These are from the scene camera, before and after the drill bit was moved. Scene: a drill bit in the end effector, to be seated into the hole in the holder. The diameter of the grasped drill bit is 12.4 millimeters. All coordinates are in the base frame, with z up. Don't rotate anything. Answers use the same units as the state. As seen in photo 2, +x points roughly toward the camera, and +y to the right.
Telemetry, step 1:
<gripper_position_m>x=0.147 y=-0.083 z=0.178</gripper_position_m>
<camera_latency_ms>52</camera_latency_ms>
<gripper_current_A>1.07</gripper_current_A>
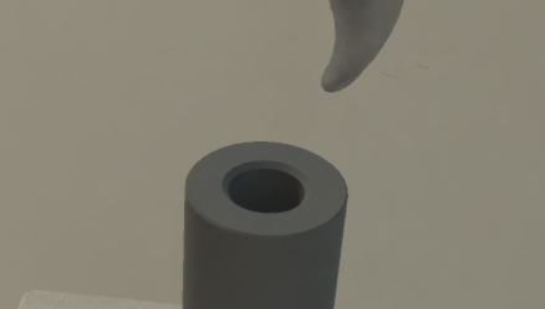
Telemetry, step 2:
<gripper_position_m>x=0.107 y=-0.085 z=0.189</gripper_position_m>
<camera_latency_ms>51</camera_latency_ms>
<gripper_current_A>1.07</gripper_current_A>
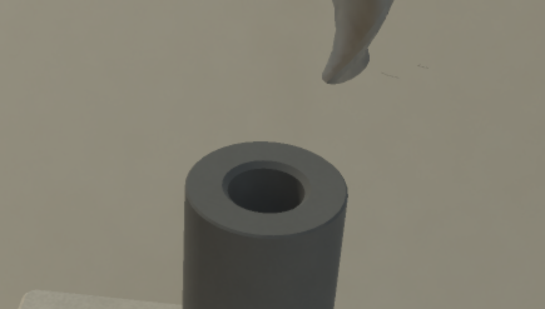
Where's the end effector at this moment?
x=0.107 y=-0.085 z=0.189
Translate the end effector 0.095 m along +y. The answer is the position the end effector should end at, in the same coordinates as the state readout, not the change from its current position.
x=0.107 y=0.010 z=0.189
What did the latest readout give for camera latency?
51 ms
